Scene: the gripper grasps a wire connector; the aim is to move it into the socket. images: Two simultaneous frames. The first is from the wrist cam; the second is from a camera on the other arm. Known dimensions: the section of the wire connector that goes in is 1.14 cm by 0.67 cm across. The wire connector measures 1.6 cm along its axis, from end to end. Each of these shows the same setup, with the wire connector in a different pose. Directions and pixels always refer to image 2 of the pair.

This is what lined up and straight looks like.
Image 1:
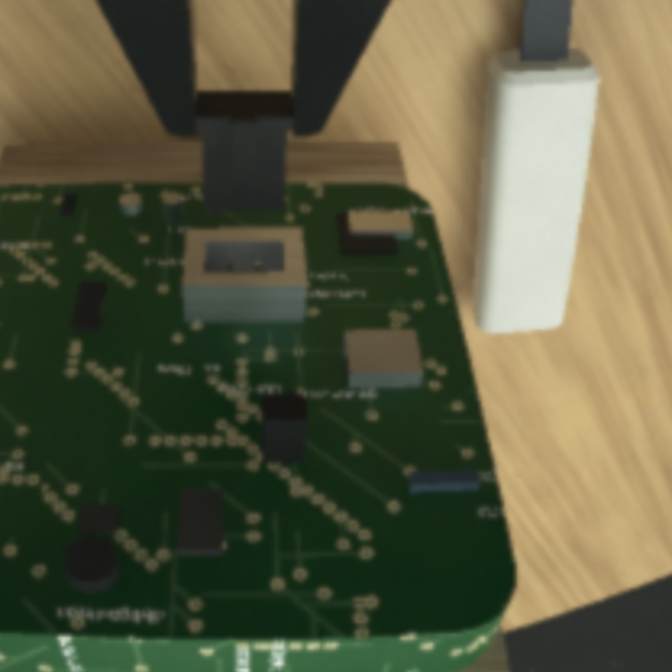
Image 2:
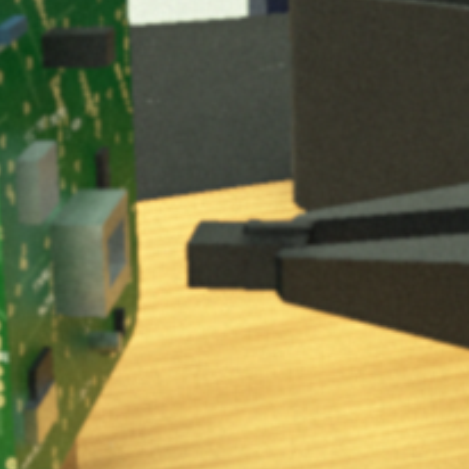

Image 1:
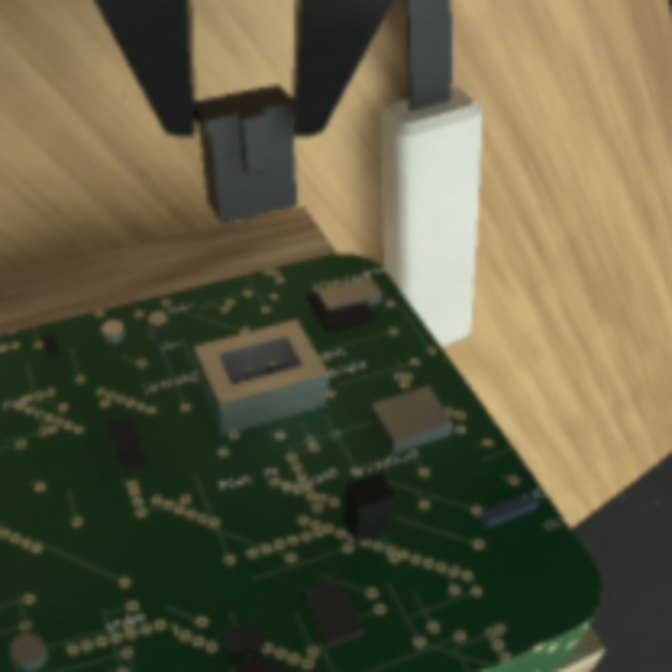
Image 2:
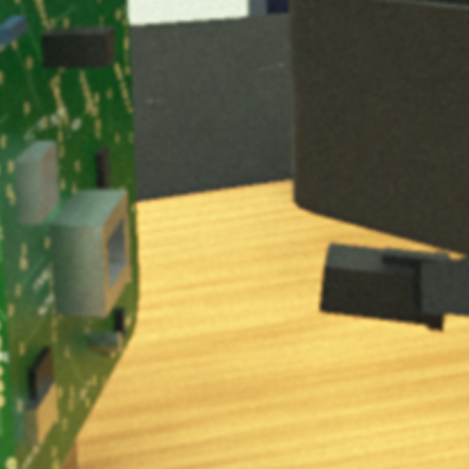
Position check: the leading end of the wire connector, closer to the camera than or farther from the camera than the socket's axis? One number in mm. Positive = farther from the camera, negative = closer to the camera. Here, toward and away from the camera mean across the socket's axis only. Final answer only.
+0.8
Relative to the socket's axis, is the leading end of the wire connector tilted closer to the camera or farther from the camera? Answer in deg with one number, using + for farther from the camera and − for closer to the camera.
-3
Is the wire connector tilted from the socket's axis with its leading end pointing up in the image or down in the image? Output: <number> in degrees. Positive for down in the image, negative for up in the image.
-6
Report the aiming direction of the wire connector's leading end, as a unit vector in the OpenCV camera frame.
[-0.94, -0.11, 0.32]
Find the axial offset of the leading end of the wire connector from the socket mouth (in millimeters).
28.6

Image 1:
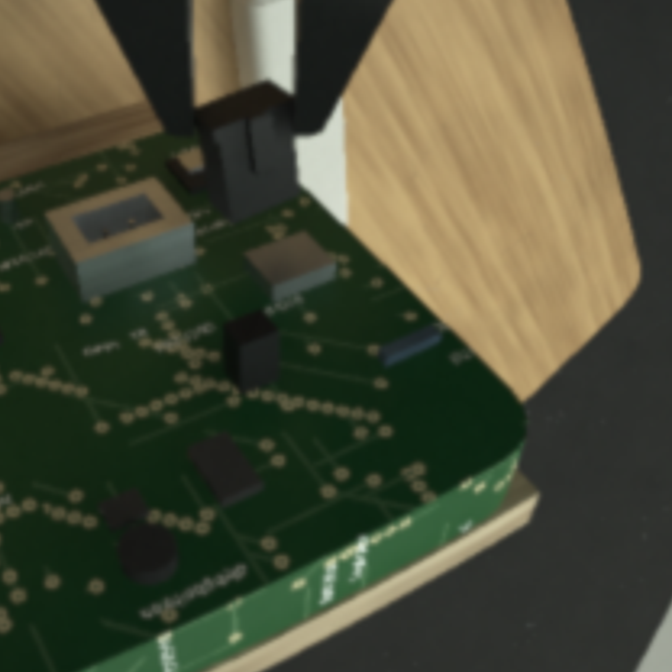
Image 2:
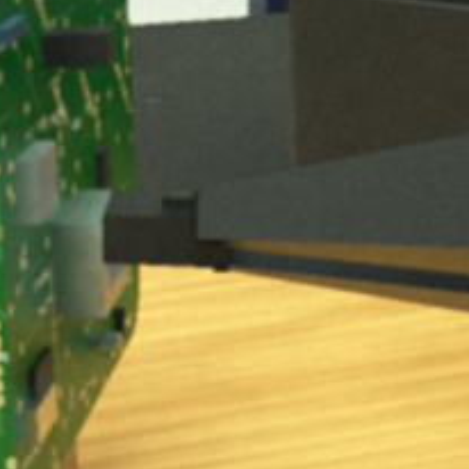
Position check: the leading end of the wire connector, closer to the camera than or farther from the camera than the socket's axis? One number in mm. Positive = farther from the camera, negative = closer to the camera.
-19.9
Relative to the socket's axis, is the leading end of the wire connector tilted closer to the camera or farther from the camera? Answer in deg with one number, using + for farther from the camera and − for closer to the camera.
-6
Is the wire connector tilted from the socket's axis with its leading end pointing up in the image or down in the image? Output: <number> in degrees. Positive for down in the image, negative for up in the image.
-1
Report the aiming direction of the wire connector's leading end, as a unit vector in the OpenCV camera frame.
[-0.96, -0.04, 0.28]
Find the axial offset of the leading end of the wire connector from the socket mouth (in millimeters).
2.6

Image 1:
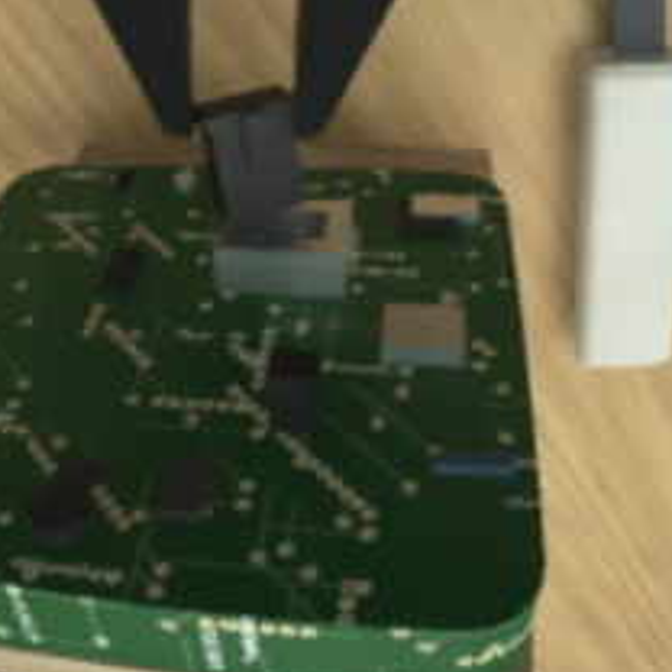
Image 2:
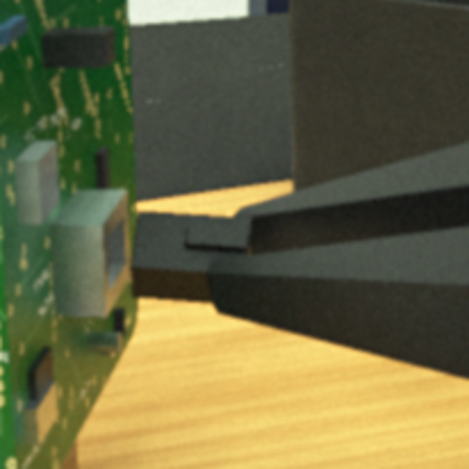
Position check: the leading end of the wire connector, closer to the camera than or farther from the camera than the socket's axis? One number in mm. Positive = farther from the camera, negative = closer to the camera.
+3.9
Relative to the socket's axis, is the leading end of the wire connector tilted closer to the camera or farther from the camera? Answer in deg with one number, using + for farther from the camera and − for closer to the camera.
-6
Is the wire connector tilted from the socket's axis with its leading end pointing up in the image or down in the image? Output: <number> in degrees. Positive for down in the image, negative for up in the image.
-3
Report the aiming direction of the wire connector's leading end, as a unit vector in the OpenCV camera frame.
[-0.96, -0.07, 0.27]
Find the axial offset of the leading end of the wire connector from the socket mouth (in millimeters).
1.8
